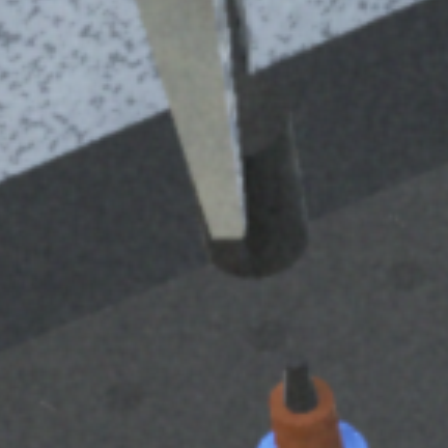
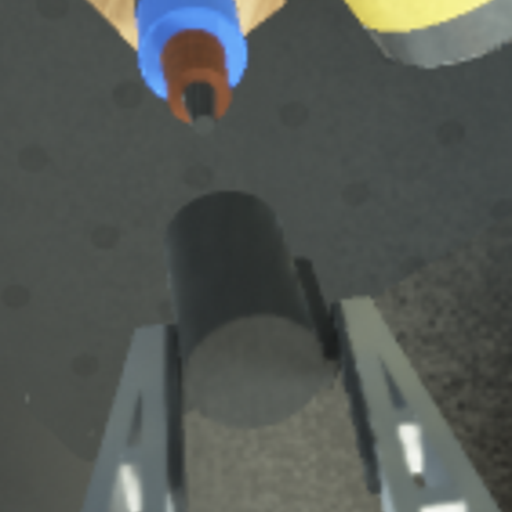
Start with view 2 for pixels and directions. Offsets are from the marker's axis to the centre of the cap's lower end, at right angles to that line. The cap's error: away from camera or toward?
Away from the camera.

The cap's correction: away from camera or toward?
Toward the camera.

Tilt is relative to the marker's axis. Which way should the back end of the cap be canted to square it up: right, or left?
It should be canted left.

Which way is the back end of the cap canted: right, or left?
It's canted right.

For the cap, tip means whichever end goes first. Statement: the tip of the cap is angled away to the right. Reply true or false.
false
